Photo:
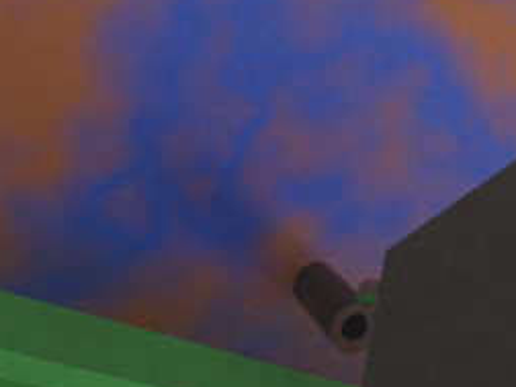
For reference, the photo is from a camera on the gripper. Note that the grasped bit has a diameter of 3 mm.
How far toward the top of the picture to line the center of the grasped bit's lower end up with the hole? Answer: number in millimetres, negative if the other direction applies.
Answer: -5.8
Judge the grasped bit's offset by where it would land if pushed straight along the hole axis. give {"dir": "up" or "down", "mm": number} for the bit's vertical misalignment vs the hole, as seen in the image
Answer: {"dir": "up", "mm": 5.8}
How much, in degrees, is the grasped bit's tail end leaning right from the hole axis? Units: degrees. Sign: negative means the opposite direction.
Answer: +10
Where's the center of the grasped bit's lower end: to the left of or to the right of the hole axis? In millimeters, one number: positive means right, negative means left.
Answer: -0.1
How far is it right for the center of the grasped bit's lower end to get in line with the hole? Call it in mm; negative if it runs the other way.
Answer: +0.1
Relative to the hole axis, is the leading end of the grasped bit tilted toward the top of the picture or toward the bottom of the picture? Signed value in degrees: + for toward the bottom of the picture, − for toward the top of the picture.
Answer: +14
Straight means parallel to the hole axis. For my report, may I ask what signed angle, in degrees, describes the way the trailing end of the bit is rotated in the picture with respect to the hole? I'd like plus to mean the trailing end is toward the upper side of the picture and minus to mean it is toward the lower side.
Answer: +14°
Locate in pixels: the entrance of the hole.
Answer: (355,327)
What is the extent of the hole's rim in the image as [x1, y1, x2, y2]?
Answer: [342, 314, 368, 341]
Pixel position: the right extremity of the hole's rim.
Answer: (368,325)
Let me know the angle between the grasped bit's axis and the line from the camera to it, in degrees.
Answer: 29°
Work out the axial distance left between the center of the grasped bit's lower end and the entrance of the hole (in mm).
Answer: 4.7 mm
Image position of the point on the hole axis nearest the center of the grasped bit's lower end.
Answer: (368,342)
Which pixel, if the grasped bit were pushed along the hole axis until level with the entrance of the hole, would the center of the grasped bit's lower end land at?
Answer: (354,279)
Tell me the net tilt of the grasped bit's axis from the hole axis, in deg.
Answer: 17°
